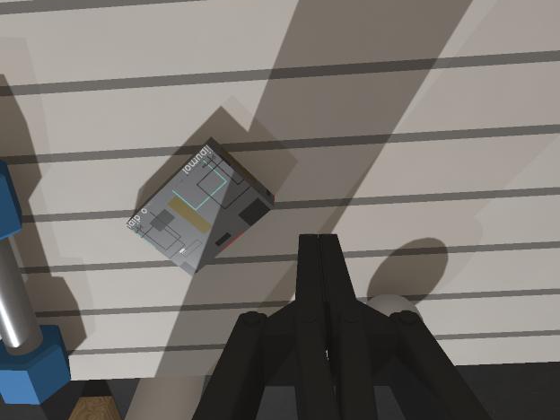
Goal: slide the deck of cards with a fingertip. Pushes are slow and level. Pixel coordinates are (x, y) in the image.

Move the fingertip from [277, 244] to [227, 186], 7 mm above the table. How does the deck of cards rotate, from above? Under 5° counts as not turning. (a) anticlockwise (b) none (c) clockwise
a
